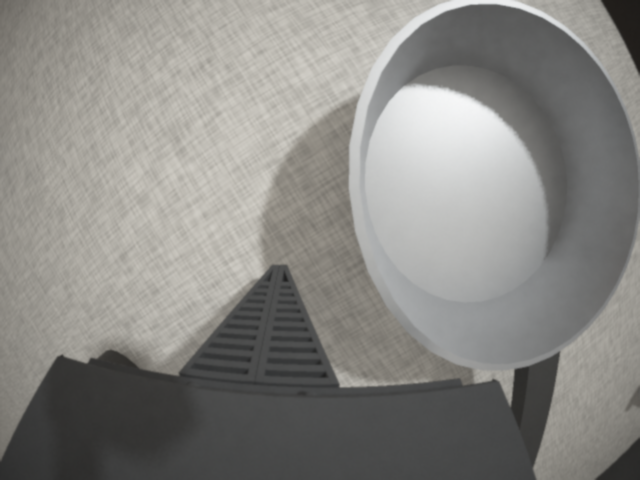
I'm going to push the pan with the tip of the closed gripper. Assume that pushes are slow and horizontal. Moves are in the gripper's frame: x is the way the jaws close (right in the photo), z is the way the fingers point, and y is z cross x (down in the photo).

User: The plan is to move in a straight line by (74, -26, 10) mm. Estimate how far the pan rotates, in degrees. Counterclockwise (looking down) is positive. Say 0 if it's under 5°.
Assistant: 0

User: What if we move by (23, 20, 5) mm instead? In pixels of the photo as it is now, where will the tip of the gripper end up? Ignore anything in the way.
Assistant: (326, 301)
